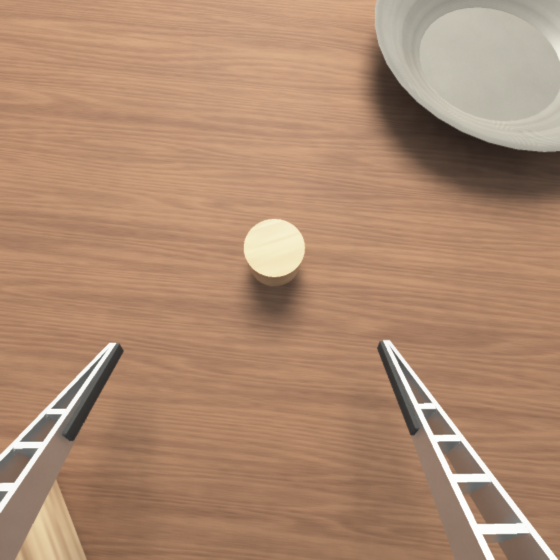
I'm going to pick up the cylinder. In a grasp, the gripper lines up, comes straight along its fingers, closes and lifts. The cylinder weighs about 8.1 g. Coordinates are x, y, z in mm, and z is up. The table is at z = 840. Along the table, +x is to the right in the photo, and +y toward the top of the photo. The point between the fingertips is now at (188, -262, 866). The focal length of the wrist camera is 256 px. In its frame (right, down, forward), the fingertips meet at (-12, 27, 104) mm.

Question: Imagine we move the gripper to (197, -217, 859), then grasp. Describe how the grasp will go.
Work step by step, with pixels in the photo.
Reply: Open fingertips: (162, 247) and (384, 246)
Their height above the table: 19 mm
Way in: clear.
The fingers overlap it by 7 mm from their tips.
Width at the pads: 27 mm
Once gripped, the pads press on it head-on.
Weight: about 8.1 g
Center of mass: (274, 254)
The pads can hold that.
Answer: It's held firmly, and lifts cleanly.
